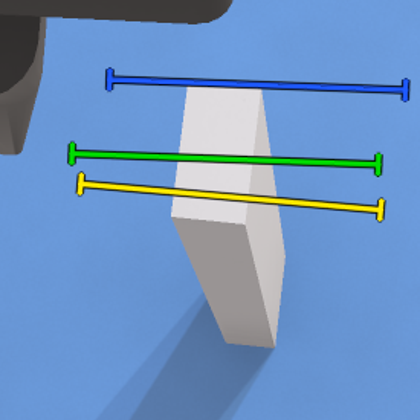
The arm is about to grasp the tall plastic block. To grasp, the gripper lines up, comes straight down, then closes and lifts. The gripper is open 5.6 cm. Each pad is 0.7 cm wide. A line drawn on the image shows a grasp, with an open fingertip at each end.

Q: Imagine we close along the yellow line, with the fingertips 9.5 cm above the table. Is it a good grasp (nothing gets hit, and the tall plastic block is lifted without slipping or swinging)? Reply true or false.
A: true
